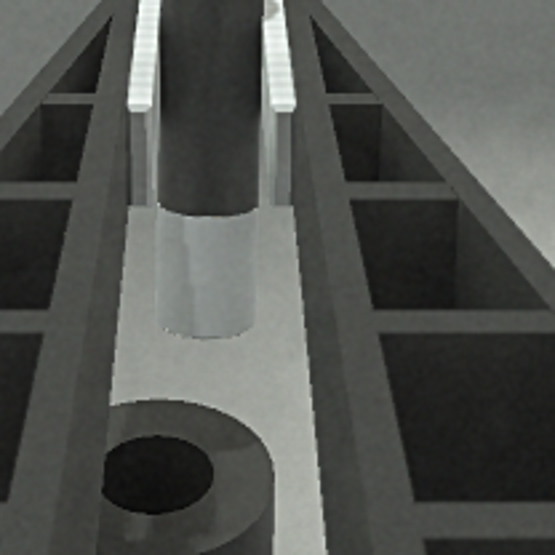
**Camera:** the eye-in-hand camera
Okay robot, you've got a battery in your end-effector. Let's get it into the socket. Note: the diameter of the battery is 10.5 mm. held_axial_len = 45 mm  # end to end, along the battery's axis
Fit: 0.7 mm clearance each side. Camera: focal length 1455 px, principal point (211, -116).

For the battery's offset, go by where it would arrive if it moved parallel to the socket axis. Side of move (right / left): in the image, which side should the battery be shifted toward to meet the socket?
Left
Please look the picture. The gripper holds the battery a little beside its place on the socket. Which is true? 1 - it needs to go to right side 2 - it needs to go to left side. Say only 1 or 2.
2
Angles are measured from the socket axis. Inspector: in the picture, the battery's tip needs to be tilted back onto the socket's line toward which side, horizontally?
Right
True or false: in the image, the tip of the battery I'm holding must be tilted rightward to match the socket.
True
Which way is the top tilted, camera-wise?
Away from the camera.
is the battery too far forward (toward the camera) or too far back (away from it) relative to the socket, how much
too far back, 8.9 mm
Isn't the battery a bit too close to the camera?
No
